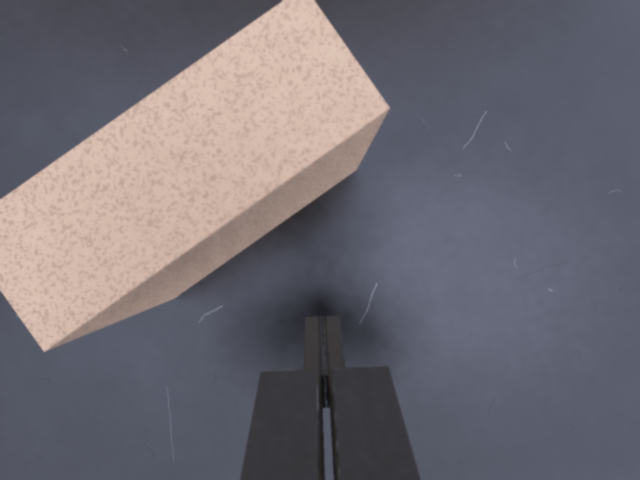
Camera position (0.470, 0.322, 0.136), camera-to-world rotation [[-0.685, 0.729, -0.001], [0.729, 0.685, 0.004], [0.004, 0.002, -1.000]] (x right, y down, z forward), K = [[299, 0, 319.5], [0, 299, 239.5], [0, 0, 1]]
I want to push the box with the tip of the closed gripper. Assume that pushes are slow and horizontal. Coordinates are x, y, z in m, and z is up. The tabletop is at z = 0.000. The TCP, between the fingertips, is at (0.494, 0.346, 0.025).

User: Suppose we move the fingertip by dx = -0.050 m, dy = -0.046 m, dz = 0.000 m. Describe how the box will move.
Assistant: It slides, and turns counterclockwise by about 20° (seen from above).
